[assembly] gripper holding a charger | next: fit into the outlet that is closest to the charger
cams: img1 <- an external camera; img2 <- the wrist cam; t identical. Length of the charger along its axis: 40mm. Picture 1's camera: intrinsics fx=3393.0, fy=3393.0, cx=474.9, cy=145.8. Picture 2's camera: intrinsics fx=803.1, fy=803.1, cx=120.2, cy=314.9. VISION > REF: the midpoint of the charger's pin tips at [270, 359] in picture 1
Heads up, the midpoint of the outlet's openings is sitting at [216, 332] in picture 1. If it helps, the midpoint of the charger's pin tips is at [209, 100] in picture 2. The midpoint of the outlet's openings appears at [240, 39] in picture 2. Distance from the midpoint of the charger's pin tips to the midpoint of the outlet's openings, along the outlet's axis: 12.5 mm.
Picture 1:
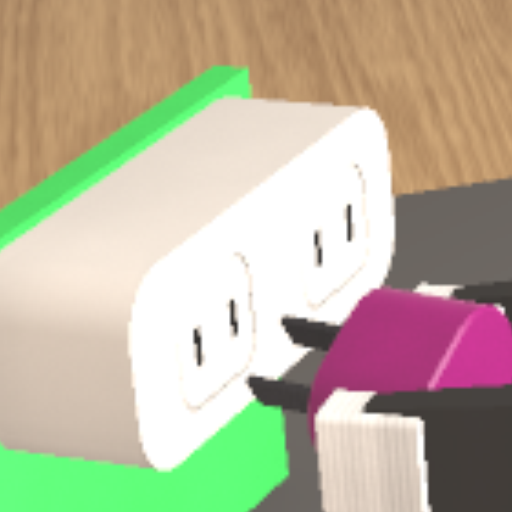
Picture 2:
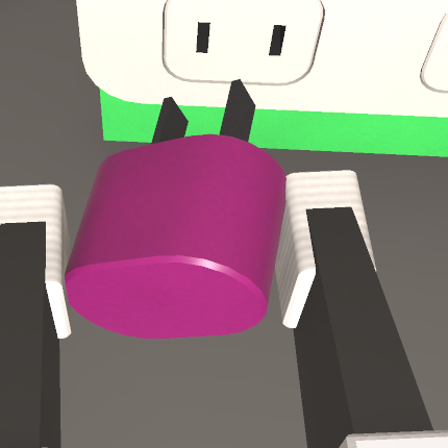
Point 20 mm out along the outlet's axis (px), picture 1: [321, 344]
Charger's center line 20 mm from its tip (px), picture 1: [369, 377]
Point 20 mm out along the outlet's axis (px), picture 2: [237, 130]
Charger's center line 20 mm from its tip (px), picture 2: [186, 195]
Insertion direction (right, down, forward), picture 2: [0.09, -0.89, 0.46]
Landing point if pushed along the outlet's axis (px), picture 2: [212, 45]
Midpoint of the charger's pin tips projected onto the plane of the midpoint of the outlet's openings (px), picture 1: [204, 351]
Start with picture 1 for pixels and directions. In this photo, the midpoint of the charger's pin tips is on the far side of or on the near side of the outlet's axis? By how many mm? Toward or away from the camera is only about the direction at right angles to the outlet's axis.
3 mm to the near side
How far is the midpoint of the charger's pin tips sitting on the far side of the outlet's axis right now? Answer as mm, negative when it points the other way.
-3
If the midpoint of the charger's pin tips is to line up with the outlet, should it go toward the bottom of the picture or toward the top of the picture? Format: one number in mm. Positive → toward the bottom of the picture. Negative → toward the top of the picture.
-3
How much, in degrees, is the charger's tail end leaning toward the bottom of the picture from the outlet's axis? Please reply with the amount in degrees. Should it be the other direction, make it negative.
3.4
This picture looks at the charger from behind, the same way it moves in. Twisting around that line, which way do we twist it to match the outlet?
Clockwise.
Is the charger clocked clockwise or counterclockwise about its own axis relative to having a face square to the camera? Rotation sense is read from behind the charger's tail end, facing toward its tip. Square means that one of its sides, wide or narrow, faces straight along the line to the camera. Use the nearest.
Clockwise
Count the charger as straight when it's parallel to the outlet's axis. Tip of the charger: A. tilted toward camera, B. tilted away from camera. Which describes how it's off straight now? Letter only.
B
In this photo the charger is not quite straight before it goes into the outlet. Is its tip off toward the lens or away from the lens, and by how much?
Away from the lens, 7.7°
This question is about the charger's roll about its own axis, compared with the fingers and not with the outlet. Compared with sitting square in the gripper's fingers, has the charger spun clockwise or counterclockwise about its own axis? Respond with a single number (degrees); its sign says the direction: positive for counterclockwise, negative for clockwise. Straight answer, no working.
30.0
